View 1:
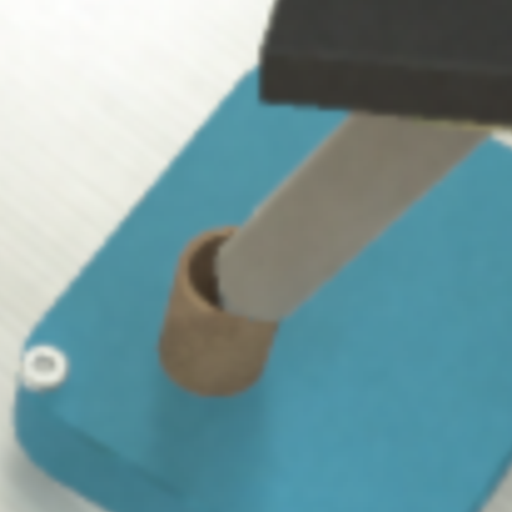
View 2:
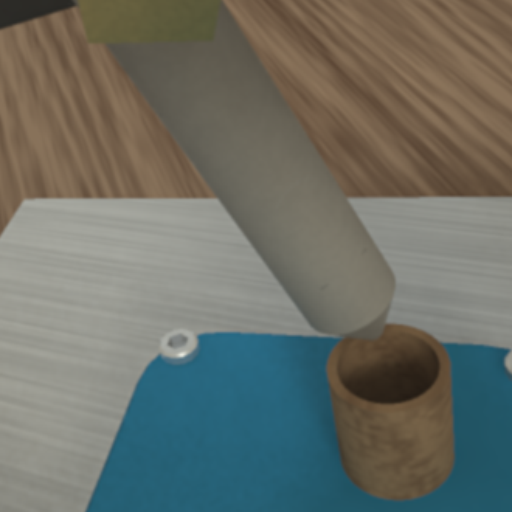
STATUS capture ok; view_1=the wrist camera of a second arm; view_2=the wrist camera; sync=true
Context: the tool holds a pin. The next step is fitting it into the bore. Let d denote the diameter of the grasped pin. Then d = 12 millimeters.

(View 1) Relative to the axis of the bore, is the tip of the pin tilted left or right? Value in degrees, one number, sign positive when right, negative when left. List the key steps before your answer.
Tip at [230, 304]
30 mm back along its center line: [364, 176]
If it were straight, that would be at [279, 141]
The difference has a component of 92.6 px right
At about 8.99 px/mm, that's 92.6 / 8.99 = 10.3 mm
Its top leans asin(10.3 / 30) = 20° that way, so its tip points left
So: -20
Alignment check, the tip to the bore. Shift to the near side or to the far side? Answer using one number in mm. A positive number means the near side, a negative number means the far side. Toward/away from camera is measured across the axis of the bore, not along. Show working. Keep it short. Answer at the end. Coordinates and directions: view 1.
View 1: tip at [230, 304], bore at [235, 273]
View 2: tip at [374, 332], bore at [387, 365]
Let g be the gap along the axis, d the offset away from view 1's camera, and s the offset to the right in view 1
s ≈ 0.5 mm
In view 1 it looks -3.8 mm out along the axis: 0.63 g + 0.78 d = -3.8
In view 2 it looks 4.2 mm out along the axis: 0.69 g - 0.72 d - 0.1 s = 4.2
Solving: g = 0.6 mm, d = -5.3 mm
So: -5.3
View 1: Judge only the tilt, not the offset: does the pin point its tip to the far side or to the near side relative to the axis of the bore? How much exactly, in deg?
far side, 1 degree
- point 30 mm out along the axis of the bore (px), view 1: [284, 107]
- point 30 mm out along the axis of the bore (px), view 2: [367, 163]
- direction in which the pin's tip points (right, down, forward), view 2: [0.54, 0.68, 0.51]
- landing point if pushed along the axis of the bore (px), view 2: [374, 335]
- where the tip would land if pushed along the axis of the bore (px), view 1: [229, 307]
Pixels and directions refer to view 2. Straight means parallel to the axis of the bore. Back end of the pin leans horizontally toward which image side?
Left
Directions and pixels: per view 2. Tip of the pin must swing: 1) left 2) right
1
